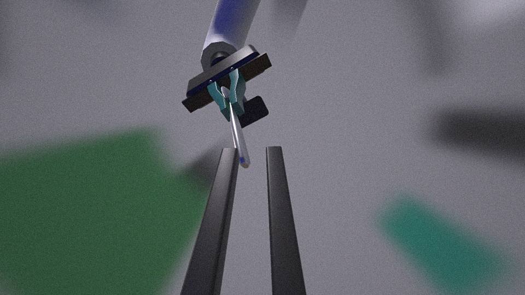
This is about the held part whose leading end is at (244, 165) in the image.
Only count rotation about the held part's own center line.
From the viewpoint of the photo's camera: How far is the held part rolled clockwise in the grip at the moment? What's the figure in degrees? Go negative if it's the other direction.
-11
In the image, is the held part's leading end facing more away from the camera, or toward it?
toward
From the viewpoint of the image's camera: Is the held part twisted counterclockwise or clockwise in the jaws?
counterclockwise
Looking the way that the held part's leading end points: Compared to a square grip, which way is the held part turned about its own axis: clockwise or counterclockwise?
clockwise
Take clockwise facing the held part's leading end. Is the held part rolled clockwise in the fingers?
no
